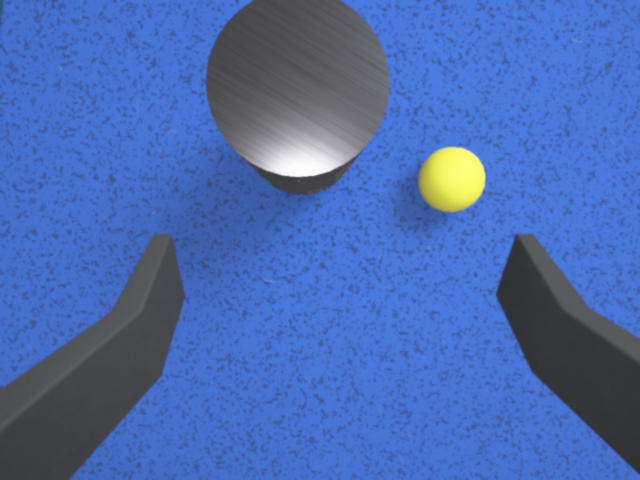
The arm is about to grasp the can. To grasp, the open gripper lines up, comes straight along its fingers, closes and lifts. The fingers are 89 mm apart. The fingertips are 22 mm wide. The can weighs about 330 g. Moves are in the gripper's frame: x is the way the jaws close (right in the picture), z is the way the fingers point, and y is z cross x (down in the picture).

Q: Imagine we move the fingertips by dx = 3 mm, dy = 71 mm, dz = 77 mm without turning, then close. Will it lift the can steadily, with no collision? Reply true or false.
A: false

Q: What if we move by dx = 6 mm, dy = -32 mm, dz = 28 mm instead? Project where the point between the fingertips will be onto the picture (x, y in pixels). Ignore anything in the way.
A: (362, 113)

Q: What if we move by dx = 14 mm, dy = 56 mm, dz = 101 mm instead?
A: (353, 221)

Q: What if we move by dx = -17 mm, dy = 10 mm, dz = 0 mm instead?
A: (283, 293)

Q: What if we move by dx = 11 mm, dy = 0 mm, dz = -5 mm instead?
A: (387, 278)

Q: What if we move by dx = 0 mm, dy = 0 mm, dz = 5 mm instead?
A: (342, 254)

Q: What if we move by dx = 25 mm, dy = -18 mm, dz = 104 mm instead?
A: (388, 76)

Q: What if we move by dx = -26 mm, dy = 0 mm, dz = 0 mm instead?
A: (245, 267)
